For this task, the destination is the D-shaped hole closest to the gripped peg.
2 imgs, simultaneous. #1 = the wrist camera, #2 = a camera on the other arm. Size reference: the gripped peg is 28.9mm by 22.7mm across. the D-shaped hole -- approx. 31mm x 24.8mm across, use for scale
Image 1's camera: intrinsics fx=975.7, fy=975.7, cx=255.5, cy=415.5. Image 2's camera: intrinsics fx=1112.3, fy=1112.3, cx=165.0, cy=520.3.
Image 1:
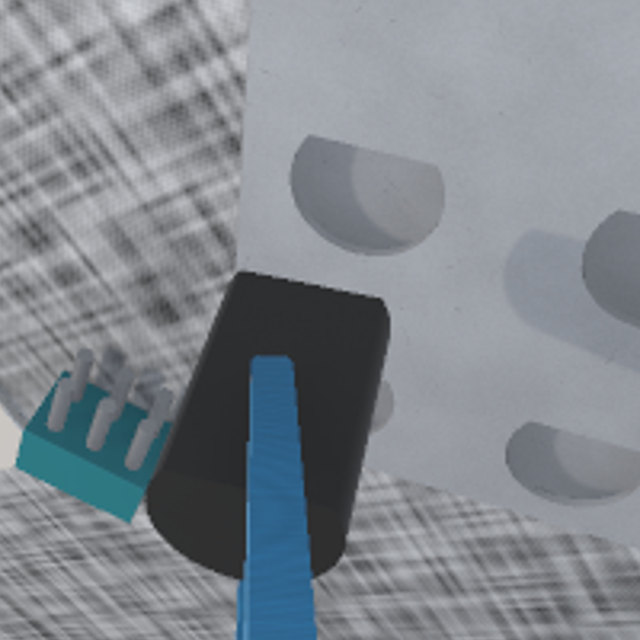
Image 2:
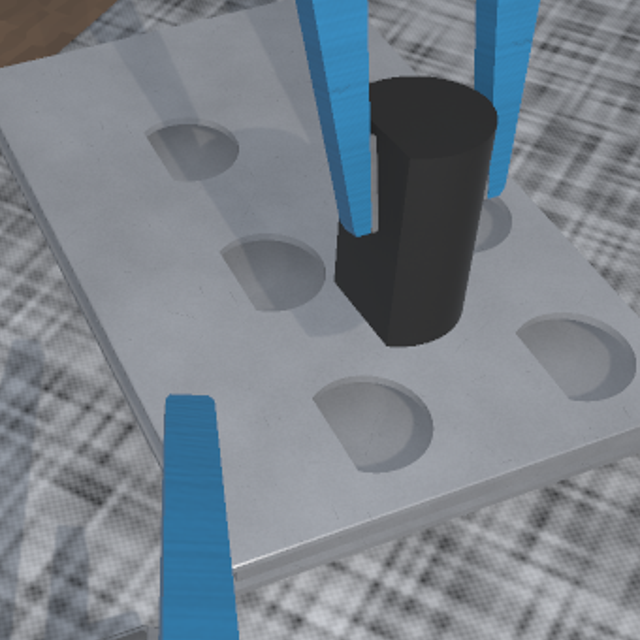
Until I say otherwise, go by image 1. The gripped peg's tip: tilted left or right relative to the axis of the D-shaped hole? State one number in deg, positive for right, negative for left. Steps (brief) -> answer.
Tip at x=305, y=321
30 mm back along its center line: x=265, y=453
If it were straight, that would be at x=247, y=449
The difference has a component of 18.2 px right
At about 6.71 px/mm, that's 18.2 / 6.71 = 2.7 mm
Its tail end leans asin(2.7 / 30) = 5° that way, so its tip points left
Answer: -5
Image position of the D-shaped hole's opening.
x=365, y=191
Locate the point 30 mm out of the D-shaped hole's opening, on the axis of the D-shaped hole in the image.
x=322, y=285
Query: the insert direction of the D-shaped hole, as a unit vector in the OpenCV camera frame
[0.32, -0.70, 0.64]
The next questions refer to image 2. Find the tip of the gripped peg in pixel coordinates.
x=393, y=302
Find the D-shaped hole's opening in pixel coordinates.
x=369, y=422
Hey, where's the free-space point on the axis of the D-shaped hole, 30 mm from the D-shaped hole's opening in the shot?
x=386, y=334
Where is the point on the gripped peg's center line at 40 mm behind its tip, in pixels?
x=415, y=132
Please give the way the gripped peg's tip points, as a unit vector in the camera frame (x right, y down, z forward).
[0.06, 0.64, 0.76]
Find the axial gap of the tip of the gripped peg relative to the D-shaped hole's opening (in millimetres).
39.8 mm
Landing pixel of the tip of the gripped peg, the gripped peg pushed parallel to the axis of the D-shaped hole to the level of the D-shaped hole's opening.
x=369, y=423
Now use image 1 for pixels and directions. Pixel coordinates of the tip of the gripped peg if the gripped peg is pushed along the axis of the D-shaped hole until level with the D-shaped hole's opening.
x=364, y=190
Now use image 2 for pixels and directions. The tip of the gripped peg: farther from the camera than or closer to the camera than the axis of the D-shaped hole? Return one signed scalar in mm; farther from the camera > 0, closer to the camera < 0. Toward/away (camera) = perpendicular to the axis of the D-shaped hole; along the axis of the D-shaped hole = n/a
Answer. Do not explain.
-0.2
